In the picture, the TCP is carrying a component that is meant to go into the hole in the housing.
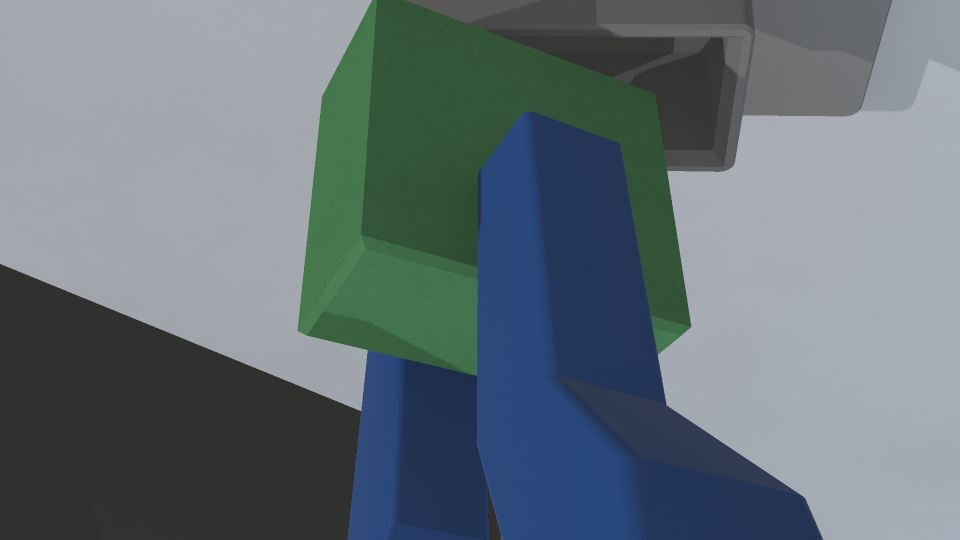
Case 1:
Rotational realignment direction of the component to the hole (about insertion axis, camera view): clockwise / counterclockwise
counterclockwise
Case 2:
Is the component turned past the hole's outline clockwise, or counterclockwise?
clockwise
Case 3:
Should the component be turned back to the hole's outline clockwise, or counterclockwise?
counterclockwise
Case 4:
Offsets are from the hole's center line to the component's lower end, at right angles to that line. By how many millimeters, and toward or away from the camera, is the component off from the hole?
4.3 mm toward the camera.
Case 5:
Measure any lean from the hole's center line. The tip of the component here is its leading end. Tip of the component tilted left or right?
Left
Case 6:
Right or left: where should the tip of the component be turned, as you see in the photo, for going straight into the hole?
right
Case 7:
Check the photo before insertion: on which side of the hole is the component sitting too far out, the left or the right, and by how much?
The left, 8.9 mm
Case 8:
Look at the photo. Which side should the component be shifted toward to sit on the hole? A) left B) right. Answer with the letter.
B
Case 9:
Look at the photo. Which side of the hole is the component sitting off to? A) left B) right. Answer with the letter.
A
